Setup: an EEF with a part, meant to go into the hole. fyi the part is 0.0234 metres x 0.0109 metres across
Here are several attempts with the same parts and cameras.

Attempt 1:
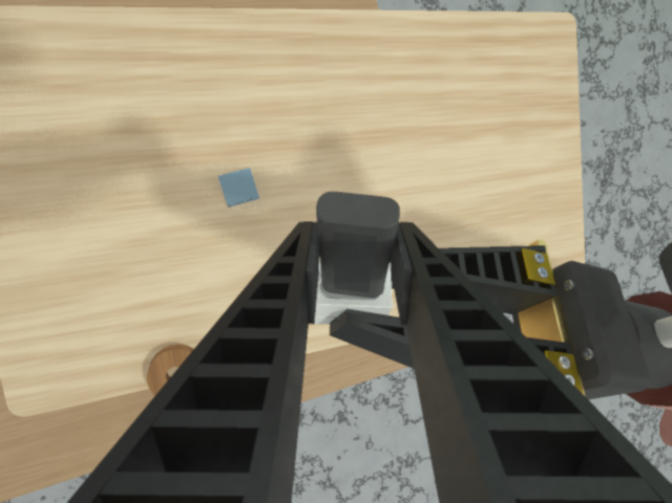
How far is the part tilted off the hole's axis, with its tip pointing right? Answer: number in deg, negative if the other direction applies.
5
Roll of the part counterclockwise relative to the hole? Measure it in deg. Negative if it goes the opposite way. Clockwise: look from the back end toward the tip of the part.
-7
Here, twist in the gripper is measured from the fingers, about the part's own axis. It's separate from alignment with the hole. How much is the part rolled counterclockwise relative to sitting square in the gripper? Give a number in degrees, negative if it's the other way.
-7
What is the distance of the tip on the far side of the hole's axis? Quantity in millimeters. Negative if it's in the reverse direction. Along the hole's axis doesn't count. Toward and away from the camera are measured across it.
-3.0
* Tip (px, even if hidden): [352, 283]

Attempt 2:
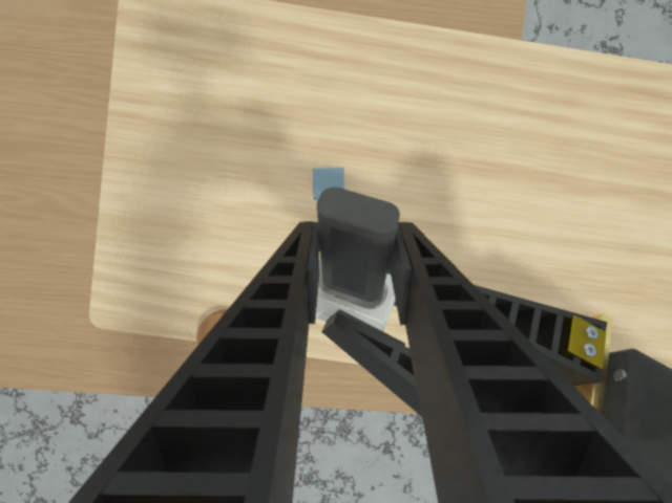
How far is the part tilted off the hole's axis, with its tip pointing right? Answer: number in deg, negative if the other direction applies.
0
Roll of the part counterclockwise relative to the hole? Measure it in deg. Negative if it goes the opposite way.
2
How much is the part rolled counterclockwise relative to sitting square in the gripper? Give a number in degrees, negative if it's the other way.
-20
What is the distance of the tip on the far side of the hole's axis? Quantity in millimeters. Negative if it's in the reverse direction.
-0.1
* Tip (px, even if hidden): [352, 283]

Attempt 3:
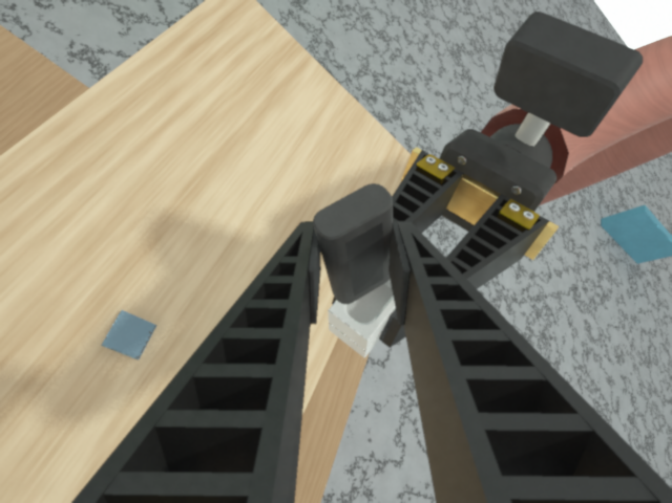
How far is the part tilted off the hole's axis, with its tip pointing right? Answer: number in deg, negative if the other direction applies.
5
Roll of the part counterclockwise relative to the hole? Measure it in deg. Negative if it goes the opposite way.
-20
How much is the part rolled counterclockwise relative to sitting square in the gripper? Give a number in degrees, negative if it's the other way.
31
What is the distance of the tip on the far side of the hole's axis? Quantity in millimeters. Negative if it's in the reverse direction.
0.1
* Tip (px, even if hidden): [361, 282]

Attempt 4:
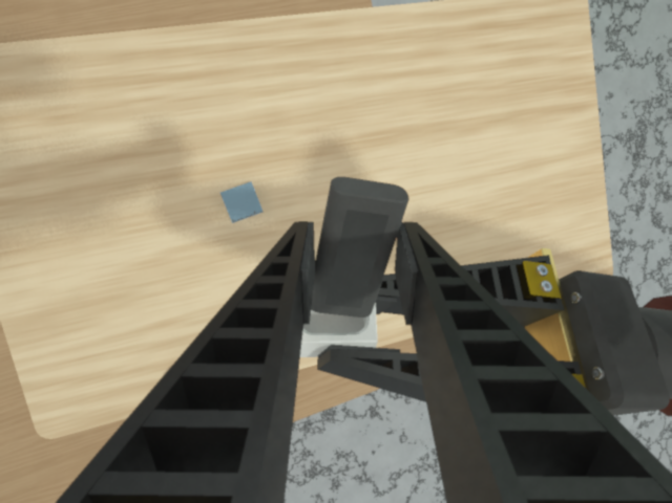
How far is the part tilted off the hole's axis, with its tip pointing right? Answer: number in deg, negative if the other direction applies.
-11
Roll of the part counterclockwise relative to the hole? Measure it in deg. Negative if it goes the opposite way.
-1
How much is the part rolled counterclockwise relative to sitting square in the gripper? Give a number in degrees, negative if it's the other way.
2
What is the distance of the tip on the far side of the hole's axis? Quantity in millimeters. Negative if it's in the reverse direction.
0.9
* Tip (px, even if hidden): [339, 305]

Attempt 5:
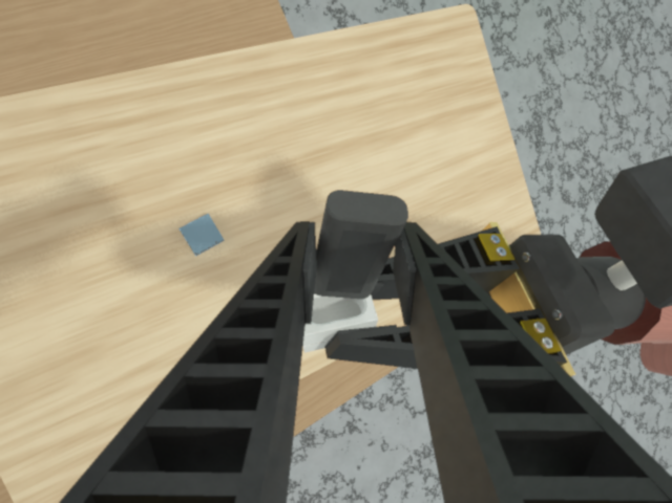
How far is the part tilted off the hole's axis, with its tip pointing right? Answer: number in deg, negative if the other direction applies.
-7
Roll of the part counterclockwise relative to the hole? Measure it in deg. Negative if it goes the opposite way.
-14
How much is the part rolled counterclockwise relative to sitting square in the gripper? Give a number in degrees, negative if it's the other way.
0
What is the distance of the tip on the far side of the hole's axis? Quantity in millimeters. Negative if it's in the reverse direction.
-1.3
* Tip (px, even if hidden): [340, 285]

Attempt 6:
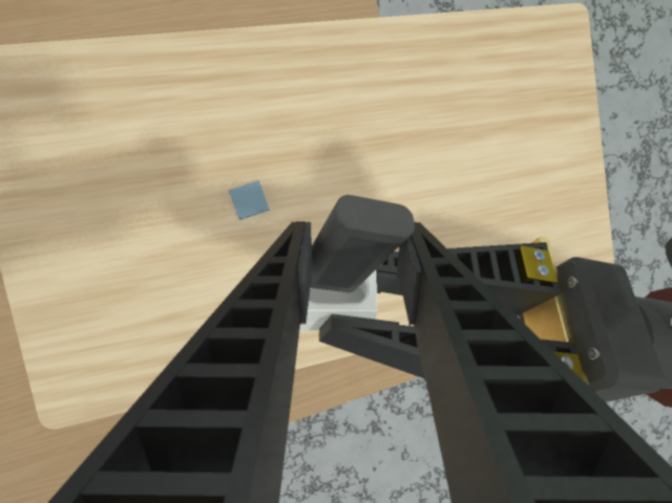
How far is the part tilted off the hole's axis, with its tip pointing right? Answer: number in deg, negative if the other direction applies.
-17
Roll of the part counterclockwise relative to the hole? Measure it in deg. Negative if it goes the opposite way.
0
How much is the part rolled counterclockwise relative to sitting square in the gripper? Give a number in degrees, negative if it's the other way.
-1
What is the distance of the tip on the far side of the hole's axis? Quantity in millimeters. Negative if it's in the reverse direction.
0.4
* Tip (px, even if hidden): [328, 277]

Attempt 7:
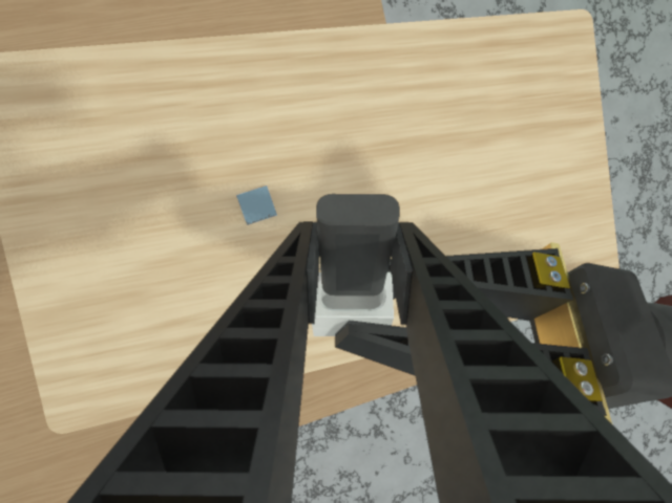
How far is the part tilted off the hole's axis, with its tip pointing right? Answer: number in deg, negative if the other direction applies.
0
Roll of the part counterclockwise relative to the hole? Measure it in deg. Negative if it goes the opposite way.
0
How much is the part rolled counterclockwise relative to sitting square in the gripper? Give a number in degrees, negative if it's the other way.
0
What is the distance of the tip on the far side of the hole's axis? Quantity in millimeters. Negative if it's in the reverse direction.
0.0
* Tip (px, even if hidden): [352, 283]

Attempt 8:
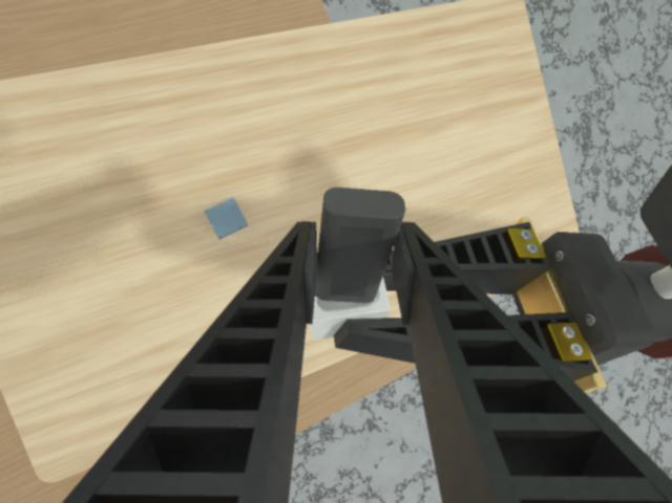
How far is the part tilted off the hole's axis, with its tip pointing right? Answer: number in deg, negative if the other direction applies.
-6
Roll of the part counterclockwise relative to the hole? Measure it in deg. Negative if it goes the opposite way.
-9
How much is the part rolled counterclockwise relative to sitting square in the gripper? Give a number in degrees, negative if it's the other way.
0
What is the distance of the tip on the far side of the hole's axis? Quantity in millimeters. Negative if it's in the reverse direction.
-4.2
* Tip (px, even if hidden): [345, 290]
